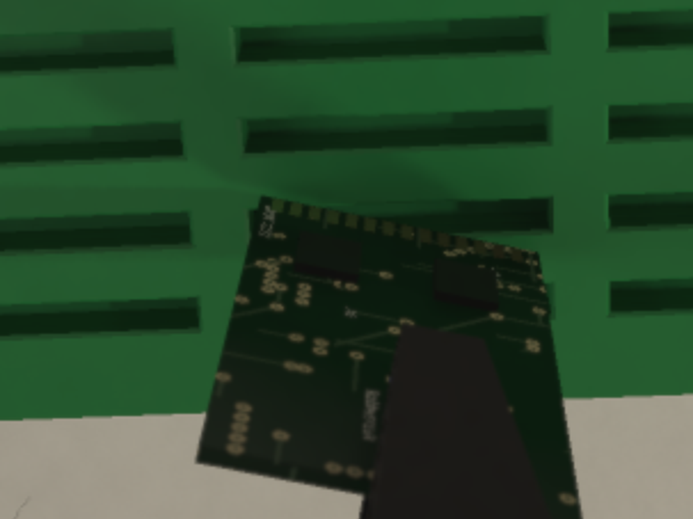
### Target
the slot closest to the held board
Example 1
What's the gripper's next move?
Twist the held board 15° anticlockwise, as seen from its rear end. Then guide it straight in.
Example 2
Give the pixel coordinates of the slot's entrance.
(399, 220)
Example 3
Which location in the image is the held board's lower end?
(399, 229)
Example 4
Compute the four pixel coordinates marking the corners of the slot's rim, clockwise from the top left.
(247, 210), (549, 198), (550, 231), (250, 242)
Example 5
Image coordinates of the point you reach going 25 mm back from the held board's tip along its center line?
(395, 330)
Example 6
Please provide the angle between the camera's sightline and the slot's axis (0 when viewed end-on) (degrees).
22°
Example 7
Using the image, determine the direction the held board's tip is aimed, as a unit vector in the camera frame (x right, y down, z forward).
[0.00, -0.33, 0.95]
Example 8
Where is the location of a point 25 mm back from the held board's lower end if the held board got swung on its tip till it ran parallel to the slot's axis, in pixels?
(396, 331)
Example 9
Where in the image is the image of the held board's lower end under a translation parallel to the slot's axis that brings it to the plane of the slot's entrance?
(399, 223)
